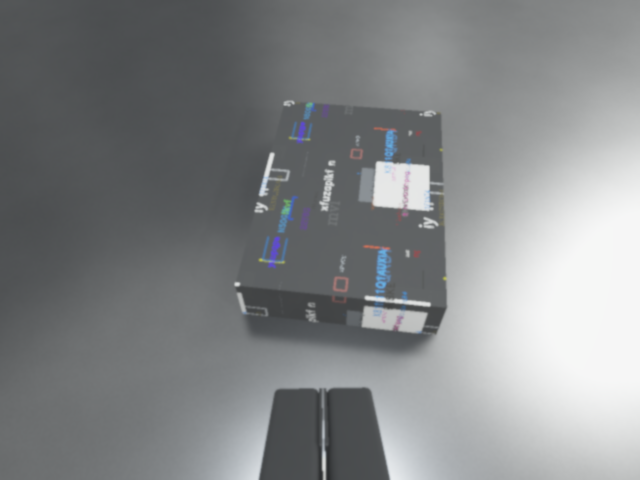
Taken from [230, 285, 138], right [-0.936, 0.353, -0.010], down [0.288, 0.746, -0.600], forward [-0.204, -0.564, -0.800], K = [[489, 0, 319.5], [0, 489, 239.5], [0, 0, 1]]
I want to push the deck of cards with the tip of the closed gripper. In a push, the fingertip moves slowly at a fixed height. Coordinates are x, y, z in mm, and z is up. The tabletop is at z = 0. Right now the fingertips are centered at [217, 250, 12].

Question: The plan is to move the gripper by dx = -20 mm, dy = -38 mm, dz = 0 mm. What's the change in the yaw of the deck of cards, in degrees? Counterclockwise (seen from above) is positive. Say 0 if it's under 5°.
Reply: 0
